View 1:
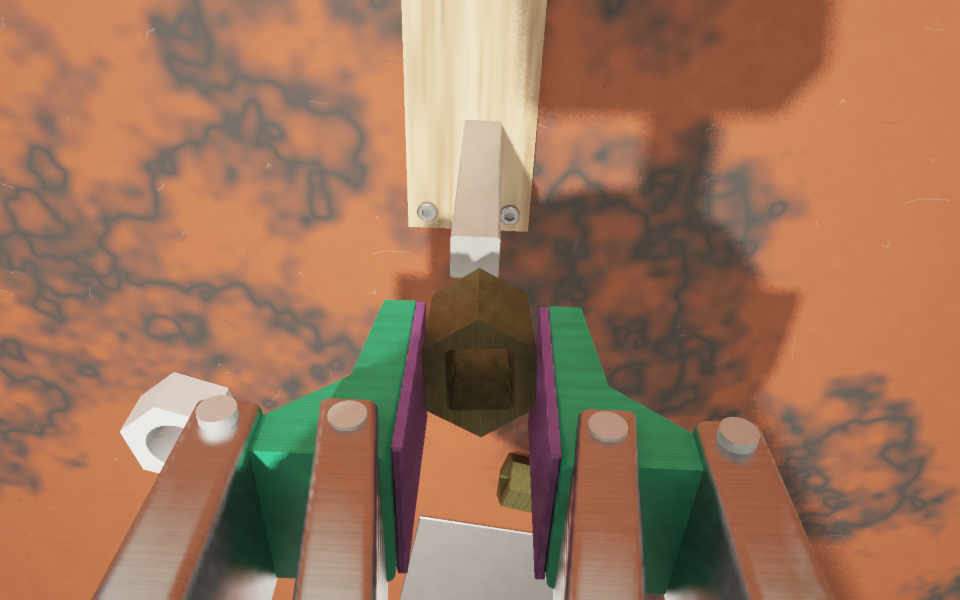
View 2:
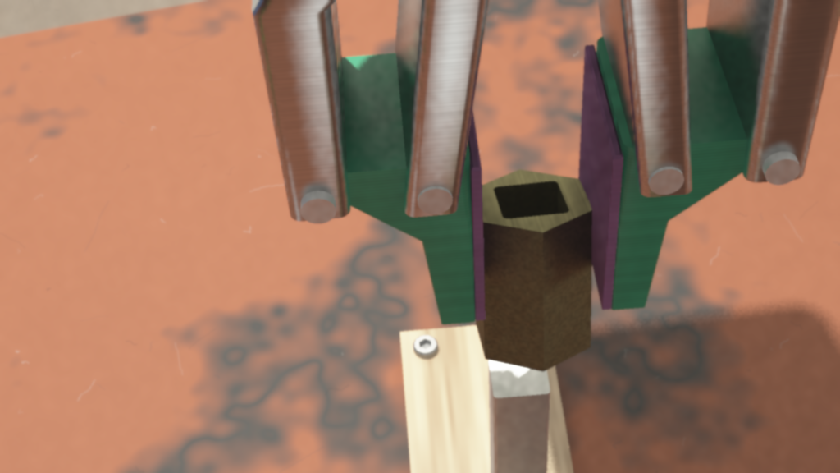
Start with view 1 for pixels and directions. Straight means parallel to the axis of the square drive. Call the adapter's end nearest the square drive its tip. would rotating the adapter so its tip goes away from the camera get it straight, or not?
no
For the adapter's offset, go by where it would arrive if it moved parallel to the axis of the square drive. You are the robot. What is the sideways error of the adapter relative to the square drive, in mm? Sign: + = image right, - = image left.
+1.7 mm
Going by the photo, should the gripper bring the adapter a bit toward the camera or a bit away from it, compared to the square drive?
A bit toward the camera, 3.7 mm.
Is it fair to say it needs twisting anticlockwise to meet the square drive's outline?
No
